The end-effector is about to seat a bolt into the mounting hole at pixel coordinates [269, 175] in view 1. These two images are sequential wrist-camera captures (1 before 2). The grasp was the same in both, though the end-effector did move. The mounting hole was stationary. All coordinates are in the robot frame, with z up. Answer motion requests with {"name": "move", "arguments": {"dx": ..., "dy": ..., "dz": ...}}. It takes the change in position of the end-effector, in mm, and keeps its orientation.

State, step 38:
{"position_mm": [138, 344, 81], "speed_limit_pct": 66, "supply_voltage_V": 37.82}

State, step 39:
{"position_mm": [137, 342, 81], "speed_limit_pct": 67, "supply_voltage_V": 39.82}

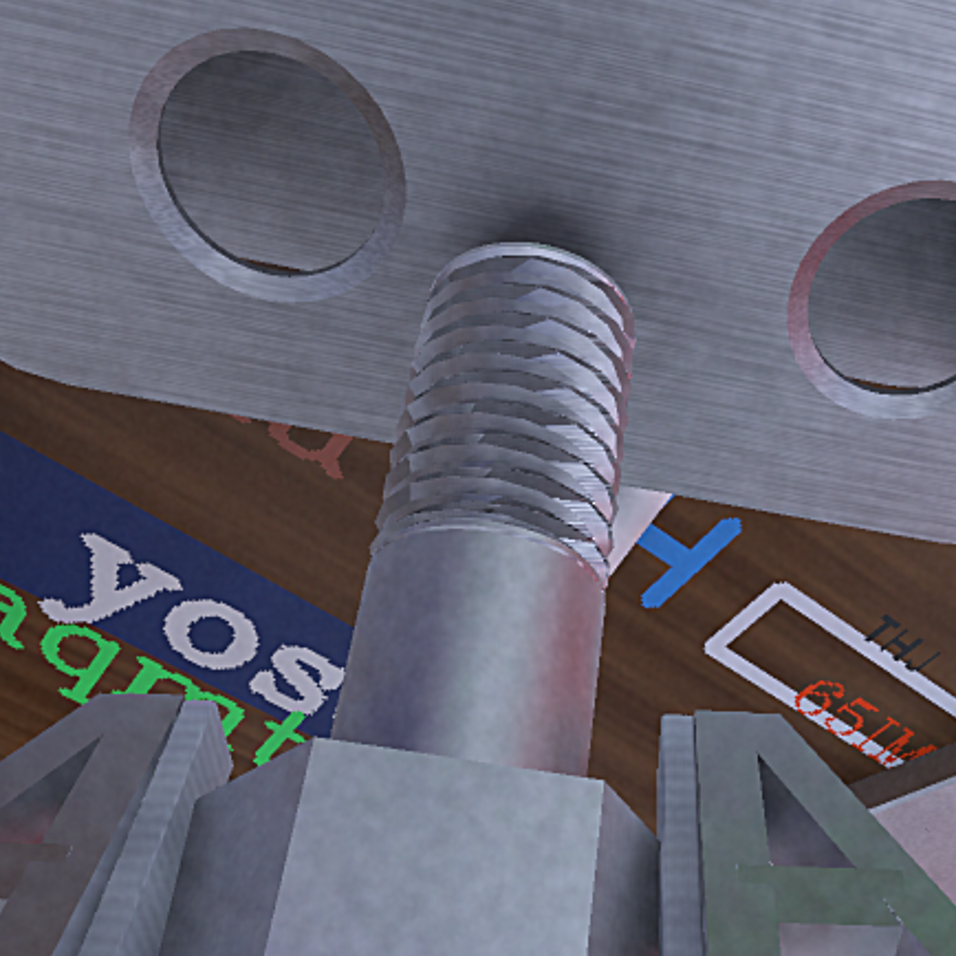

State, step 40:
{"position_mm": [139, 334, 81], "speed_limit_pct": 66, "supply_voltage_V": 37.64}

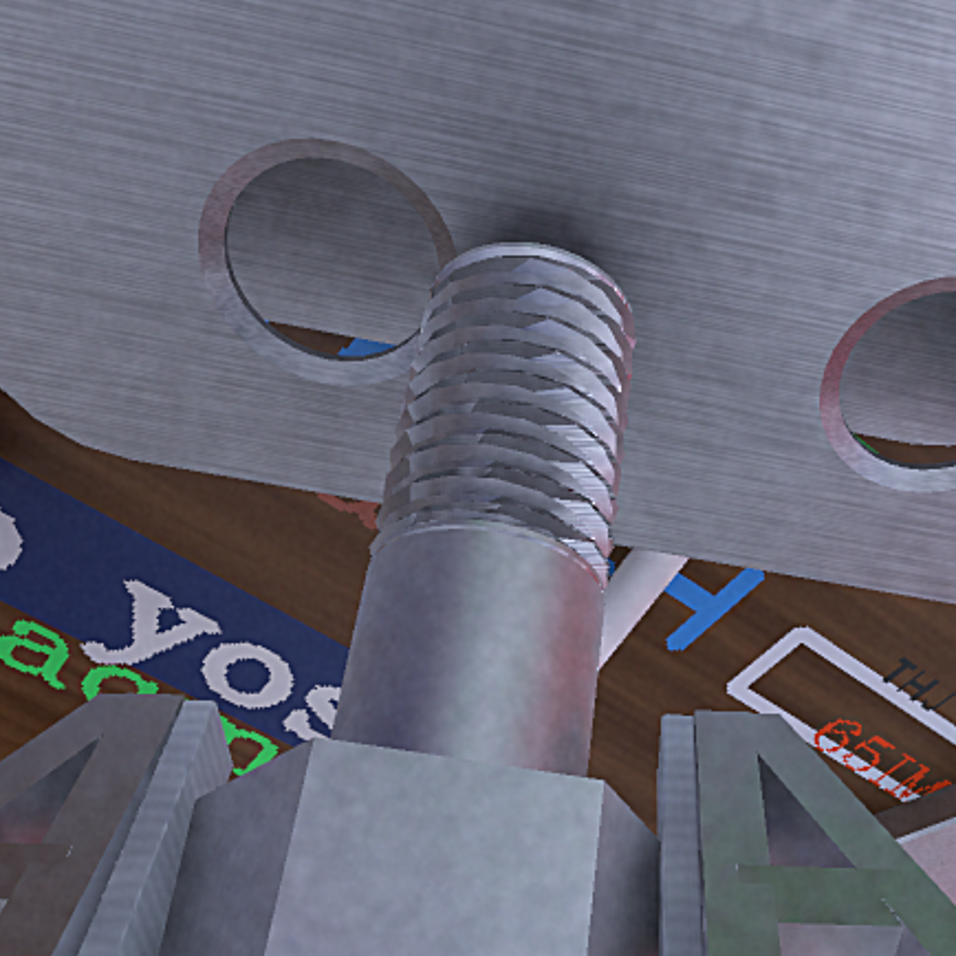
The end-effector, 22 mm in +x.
{"name": "move", "arguments": {"dx": 22, "dy": 0, "dz": 0}}
